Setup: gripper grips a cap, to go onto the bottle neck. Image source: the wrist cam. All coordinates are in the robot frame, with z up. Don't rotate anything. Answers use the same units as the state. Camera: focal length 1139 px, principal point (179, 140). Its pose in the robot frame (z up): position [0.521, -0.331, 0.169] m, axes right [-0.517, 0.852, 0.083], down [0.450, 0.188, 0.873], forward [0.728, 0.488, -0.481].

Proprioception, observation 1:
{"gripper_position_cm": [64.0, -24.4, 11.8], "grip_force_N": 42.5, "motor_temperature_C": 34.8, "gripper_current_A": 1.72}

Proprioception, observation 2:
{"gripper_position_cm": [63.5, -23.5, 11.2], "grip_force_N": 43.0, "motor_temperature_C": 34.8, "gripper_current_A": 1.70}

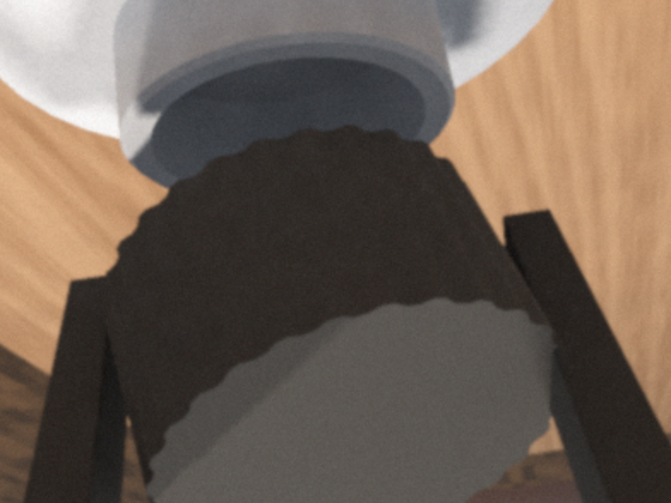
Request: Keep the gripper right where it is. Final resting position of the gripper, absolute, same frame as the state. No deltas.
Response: [63.5, -23.5, 11.2]

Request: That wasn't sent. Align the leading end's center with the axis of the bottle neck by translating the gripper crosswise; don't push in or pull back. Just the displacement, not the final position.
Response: [-0.7, -0.3, 0.0]
